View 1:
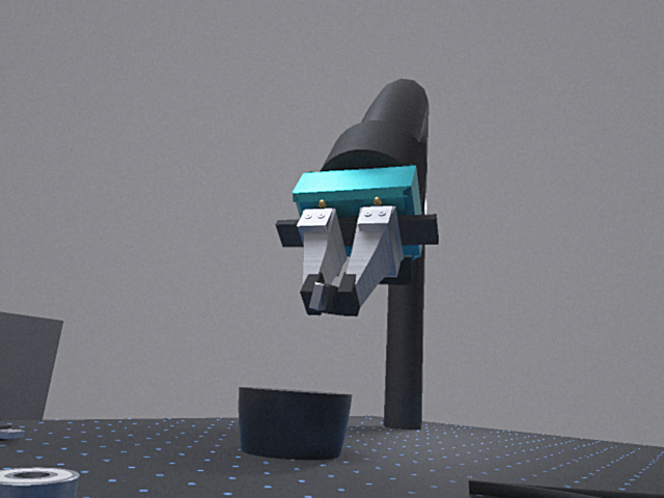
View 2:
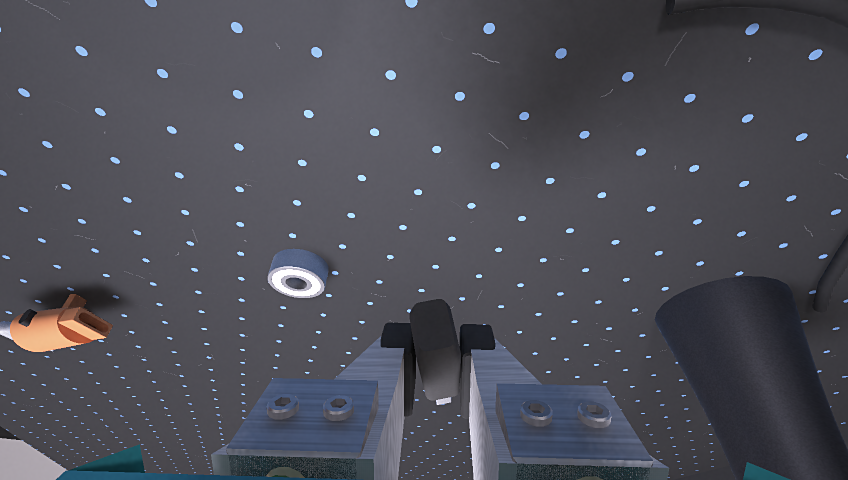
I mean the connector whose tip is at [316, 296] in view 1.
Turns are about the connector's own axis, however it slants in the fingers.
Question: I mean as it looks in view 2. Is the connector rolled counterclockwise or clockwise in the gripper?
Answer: counterclockwise
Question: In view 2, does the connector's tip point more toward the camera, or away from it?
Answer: away
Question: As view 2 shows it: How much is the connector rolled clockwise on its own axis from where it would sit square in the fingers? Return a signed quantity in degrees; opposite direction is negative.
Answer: -12
